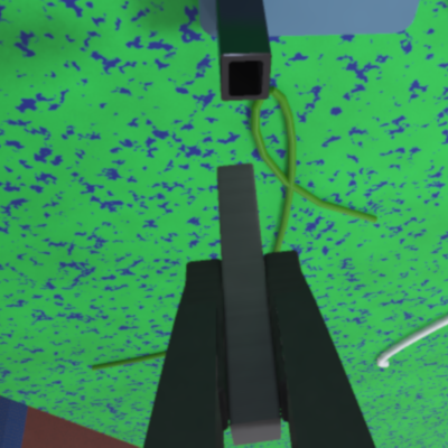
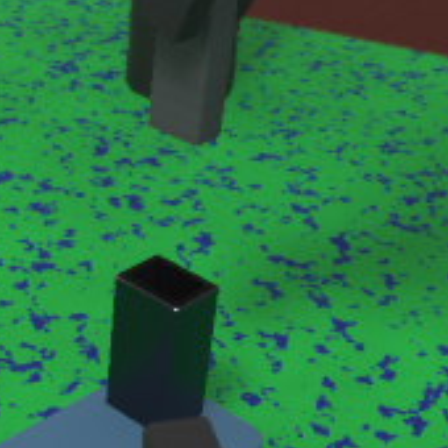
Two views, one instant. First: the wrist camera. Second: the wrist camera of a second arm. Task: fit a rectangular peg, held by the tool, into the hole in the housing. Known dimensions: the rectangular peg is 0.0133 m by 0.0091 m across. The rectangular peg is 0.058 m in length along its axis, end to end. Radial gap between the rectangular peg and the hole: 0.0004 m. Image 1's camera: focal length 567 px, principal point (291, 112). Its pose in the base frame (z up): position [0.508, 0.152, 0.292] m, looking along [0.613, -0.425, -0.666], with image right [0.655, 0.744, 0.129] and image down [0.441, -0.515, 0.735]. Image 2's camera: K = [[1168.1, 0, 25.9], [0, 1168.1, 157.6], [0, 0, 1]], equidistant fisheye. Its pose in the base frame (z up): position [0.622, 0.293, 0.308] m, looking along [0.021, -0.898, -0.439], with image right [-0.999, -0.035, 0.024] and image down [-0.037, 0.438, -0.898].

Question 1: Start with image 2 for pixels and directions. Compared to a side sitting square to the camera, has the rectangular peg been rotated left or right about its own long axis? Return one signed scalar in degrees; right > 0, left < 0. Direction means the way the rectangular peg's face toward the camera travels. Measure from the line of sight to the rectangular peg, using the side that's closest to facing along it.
-35

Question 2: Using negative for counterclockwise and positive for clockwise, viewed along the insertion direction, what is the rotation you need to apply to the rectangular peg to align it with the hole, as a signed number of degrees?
+3°

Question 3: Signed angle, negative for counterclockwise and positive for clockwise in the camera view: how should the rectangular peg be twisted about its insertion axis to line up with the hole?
3°

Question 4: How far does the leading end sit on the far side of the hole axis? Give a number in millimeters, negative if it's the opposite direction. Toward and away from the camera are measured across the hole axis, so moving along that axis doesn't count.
5.7

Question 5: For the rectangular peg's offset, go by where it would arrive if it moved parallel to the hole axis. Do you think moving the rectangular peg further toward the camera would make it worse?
No

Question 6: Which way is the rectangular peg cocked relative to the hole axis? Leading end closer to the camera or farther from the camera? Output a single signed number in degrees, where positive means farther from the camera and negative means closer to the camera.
1

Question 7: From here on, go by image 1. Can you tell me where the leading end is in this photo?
(236, 181)

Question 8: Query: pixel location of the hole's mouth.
(245, 78)

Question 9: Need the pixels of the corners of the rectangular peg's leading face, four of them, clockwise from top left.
(216, 166), (253, 162), (255, 194), (220, 198)

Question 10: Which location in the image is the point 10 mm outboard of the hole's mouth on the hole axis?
(248, 104)

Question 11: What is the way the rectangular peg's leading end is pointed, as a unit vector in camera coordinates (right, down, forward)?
[-0.13, -0.71, 0.69]

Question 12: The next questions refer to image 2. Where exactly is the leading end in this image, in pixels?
(184, 129)

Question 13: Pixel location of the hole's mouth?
(167, 280)

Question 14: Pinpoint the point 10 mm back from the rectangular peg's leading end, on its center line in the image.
(189, 86)

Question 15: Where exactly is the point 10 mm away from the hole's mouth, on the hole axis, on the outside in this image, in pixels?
(171, 240)

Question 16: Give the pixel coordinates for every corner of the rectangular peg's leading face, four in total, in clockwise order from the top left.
(145, 125), (172, 113), (222, 134), (196, 147)

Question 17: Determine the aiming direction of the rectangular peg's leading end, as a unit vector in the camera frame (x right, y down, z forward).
[-0.05, 0.89, 0.46]

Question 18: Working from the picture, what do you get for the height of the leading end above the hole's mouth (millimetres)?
33.5

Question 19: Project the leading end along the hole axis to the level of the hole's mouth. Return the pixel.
(171, 267)

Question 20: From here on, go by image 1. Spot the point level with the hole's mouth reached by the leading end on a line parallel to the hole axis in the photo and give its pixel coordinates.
(228, 87)
